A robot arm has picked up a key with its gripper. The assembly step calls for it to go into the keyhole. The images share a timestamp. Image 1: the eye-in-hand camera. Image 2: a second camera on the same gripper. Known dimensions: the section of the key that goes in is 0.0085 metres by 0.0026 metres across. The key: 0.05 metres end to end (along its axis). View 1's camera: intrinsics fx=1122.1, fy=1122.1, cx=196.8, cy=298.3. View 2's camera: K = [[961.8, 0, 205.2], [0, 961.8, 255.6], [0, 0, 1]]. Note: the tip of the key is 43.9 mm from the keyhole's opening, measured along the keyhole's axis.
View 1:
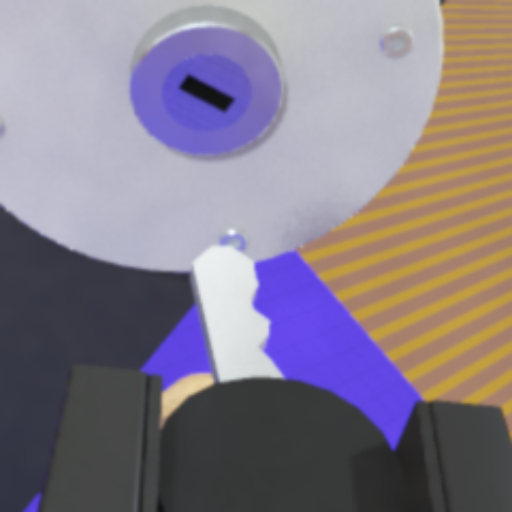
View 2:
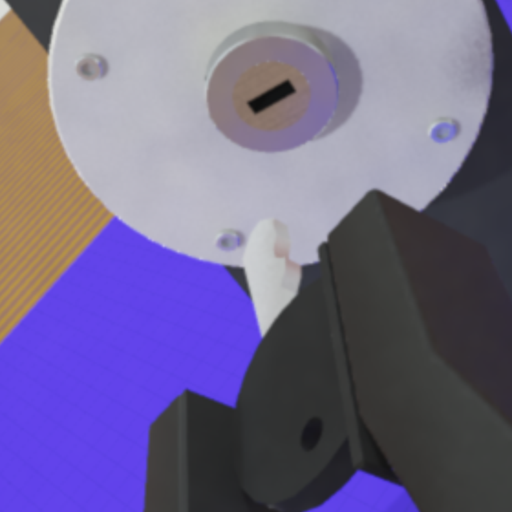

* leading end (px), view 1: (219, 253)
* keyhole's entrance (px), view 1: (206, 93)
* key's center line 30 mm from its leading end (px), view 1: (266, 438)
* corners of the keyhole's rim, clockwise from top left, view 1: (188, 73), (235, 98), (225, 112), (177, 88)
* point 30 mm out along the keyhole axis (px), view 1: (214, 207)
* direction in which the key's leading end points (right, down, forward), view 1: [-0.16, -0.72, 0.68]
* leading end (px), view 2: (262, 230)
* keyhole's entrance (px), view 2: (271, 96)
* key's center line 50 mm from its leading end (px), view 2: (335, 475)
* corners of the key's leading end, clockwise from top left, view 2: (260, 220), (274, 227), (265, 240), (250, 233)
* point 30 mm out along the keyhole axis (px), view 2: (277, 187)
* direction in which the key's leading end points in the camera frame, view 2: [-0.10, -0.54, 0.84]
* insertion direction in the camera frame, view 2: [0.02, -0.61, 0.79]
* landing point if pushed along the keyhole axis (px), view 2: (256, 89)
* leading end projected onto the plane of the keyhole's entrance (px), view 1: (208, 76)

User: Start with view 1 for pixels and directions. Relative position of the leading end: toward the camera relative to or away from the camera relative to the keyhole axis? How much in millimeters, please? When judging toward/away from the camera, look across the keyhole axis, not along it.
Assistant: toward, 3 mm

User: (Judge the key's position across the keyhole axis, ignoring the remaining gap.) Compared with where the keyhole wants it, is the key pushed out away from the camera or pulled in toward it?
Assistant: Pulled in

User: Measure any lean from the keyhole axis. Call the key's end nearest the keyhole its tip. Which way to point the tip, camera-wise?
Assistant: Away from the camera.

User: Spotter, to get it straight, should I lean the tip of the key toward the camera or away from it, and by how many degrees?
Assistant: Away from the camera, 5°

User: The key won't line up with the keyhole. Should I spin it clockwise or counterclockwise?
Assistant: Spin it 24° clockwise.

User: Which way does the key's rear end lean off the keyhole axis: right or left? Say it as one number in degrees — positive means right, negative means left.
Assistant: 7

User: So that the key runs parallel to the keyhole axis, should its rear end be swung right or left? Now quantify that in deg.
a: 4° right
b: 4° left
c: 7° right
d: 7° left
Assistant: d
